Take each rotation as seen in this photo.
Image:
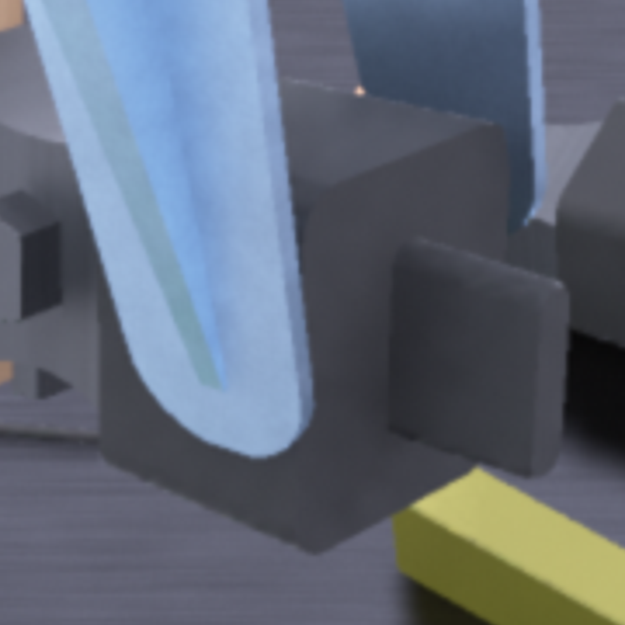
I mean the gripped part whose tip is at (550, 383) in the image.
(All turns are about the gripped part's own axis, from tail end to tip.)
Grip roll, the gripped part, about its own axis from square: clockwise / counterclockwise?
clockwise

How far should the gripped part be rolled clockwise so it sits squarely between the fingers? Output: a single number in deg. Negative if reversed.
-17
